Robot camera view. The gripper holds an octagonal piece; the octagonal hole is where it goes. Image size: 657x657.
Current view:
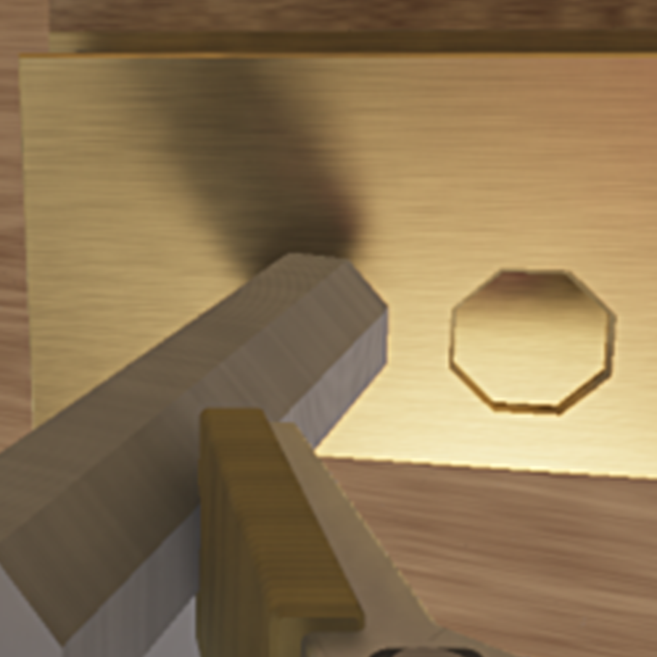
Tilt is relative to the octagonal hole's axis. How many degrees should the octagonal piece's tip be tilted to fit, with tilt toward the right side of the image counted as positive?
-15°
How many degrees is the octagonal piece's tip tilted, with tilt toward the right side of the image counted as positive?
15°
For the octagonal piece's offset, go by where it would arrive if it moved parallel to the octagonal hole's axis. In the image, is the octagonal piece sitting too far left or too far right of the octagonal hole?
Left
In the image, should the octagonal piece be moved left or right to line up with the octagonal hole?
Right
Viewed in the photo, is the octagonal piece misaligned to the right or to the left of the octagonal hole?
Left
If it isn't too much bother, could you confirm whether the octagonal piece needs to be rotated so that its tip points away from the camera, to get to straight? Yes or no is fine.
No
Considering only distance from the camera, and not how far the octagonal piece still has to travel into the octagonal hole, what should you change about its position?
Move it farther from the camera
